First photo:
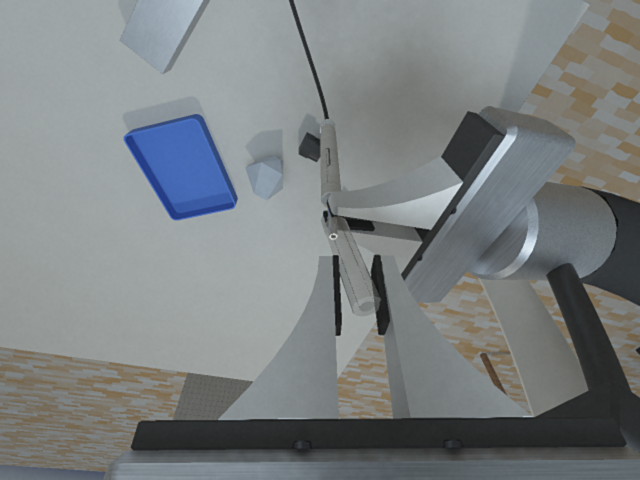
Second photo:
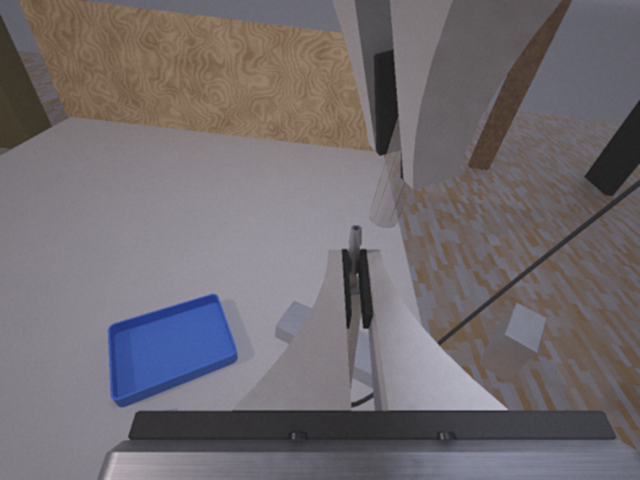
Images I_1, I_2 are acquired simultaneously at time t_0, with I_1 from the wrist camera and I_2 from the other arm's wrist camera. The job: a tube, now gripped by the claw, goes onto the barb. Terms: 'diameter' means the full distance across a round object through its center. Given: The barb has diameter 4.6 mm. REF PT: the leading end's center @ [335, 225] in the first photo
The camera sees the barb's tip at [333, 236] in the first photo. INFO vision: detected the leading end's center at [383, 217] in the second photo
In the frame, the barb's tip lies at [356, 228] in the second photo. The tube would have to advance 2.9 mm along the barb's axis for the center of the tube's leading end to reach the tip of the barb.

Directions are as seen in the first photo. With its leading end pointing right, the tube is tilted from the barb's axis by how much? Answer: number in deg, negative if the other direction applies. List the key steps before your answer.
Leading end at [335, 225]
30 mm back along its center line: [355, 276]
If it were straight, that would be at [338, 280]
The difference has a component of 17.0 px right
At about 2.87 px/mm, that's 17.0 / 2.87 = 5.9 mm
Its rear end leans asin(5.9 / 30) = 11° that way, so its leading end points left
=> -11
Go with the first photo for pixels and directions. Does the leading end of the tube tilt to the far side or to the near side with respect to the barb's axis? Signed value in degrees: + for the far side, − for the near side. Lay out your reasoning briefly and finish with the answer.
Leading end at [335, 225]
30 mm back along its center line: [355, 276]
If it were straight, that would be at [338, 280]
The difference has a component of 1.8 px to the near side
At about 1.86 px/mm, that's 1.8 / 1.86 = 1.0 mm
Its rear end leans asin(1.0 / 30) = 2° that way, so its leading end points to the far side
=> 2
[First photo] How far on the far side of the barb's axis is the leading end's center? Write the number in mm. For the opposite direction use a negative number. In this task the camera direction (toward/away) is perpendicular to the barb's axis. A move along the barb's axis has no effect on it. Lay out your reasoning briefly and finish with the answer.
The first photo: leading end at [335, 225], barb at [333, 236]
The second photo: leading end at [383, 217], barb at [356, 228]
Let g be the gap along the axis, d the offset away from the first photo's camera, and s the offset to the right in the first photo
s ≈ 1.1 mm
In the first photo it looks -4.6 mm out along the axis: 0.67 g + 0.74 d = -4.6
In the second photo it looks 4.3 mm out along the axis: 0.79 g - 0.29 d - 0.55 s = 4.3
Solving: g = 2.9 mm, d = -8.9 mm
=> -8.9
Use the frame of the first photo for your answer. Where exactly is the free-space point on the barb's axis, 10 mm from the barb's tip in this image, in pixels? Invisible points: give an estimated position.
[334, 252]
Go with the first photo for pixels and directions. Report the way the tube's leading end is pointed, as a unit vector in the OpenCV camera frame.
[-0.20, -0.63, 0.75]
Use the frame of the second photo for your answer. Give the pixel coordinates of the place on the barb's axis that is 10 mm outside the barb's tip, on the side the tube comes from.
[358, 202]
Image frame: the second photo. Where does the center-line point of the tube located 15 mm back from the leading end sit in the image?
[396, 181]
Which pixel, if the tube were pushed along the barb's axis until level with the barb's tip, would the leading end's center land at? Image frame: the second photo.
[382, 224]
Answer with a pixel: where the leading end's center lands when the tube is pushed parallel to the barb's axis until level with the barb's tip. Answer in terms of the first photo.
[335, 221]
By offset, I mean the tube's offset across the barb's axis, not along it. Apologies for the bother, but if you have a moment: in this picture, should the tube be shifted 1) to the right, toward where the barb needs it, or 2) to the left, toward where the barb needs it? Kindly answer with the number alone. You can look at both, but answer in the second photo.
2
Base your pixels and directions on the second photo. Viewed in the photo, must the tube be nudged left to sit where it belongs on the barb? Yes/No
Yes
